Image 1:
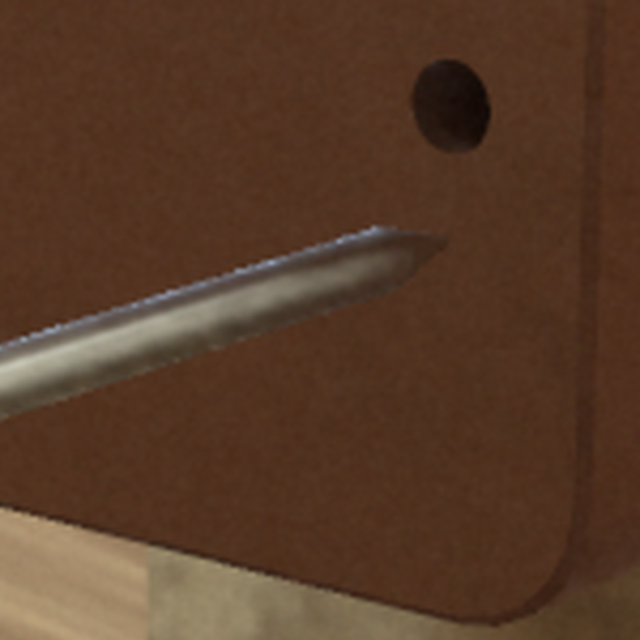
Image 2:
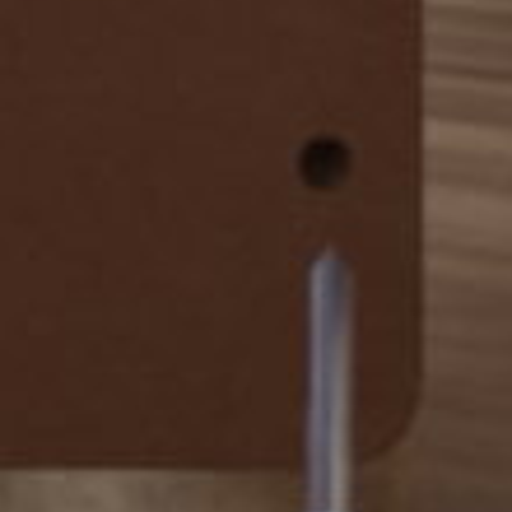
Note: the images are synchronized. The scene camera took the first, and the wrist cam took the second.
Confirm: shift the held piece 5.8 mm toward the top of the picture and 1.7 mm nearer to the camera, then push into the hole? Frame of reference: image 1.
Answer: Yes. It's already straight, so go ahead.
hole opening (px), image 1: [450, 106]
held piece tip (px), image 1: [444, 240]
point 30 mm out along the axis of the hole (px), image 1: [18, 235]
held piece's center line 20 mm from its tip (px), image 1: [164, 329]
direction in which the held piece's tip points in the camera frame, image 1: [0.71, -0.26, 0.66]
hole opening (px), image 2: [324, 164]
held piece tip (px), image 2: [332, 245]
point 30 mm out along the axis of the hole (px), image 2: [324, 389]
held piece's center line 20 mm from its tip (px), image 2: [331, 396]
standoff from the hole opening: 1.1 mm
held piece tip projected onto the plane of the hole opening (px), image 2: [332, 238]
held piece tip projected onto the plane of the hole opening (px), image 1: [459, 235]
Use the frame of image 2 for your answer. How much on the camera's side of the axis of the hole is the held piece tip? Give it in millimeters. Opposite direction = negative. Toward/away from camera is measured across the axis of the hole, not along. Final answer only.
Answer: -6.0
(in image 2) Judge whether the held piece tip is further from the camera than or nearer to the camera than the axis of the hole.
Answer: further
